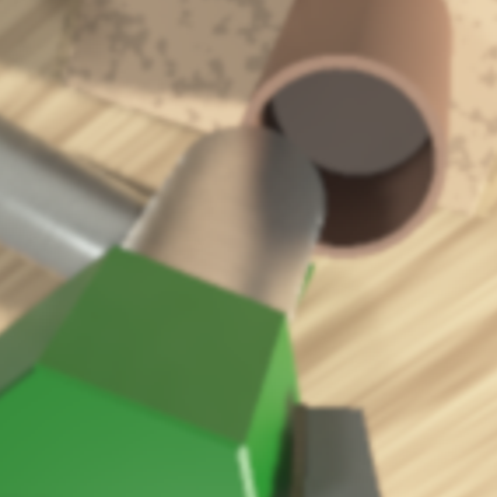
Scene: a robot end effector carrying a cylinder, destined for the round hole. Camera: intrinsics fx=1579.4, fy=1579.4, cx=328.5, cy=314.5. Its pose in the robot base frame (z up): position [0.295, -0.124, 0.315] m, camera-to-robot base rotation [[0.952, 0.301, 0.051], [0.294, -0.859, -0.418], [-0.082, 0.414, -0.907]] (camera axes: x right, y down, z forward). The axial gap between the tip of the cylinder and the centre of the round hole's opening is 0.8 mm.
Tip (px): [245, 201]
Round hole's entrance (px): [340, 160]
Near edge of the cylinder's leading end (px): [267, 128]
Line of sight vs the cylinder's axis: 19.1°
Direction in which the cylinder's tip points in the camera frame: [0.09, -0.36, 0.93]
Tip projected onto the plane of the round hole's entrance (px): [246, 199]
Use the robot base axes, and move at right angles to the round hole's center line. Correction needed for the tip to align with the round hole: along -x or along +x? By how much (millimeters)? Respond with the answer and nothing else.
11.5 mm +x
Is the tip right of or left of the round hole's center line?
Left
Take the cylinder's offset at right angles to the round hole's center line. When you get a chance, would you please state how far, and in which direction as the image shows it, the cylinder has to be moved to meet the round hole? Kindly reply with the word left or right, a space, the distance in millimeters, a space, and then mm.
right 11.6 mm
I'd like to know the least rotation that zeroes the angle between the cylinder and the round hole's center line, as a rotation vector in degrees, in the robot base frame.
[3, 1, 0]
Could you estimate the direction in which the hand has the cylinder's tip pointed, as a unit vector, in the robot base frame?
[0.02, -0.05, -1.00]
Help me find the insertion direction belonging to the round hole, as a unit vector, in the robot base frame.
[0.00, 0.00, -1.00]
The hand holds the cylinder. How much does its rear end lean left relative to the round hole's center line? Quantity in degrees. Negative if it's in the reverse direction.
1.2
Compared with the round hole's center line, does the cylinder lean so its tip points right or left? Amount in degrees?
1.2° right
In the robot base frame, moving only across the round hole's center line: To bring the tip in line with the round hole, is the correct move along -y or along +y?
+y
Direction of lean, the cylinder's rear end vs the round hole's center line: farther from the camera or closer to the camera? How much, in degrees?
2.8° closer
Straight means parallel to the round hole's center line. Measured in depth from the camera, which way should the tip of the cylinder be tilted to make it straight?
Toward the camera
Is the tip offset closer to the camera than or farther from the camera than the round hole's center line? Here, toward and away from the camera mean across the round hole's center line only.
Farther
